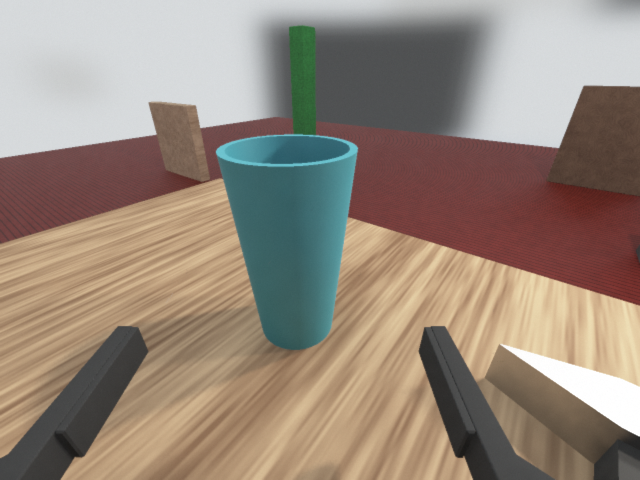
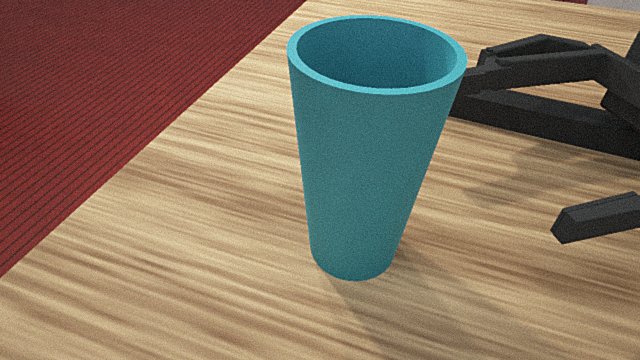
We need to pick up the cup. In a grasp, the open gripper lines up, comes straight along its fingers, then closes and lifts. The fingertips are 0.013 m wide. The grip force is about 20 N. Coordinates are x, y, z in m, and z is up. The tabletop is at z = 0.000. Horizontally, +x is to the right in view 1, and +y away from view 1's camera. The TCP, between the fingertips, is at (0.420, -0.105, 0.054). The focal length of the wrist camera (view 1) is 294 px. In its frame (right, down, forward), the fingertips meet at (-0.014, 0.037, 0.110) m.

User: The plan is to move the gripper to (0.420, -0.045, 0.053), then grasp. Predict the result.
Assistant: It's held firmly, and lifts cleanly.
